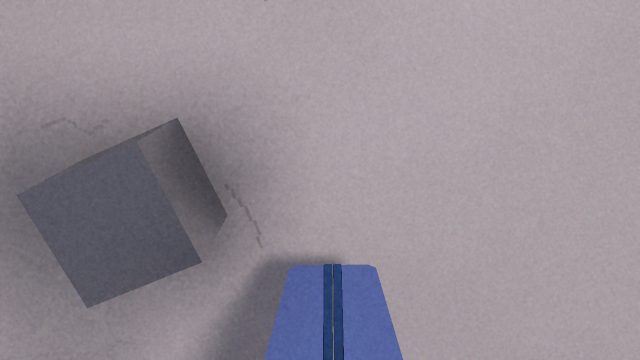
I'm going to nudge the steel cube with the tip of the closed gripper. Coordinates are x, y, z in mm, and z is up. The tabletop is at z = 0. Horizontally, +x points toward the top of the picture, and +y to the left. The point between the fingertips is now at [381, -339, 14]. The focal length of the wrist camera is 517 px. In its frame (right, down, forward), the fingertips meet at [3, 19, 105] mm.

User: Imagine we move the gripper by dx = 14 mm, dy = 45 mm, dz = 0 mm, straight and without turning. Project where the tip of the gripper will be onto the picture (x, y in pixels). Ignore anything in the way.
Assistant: [104, 208]

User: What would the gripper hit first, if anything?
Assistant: The steel cube
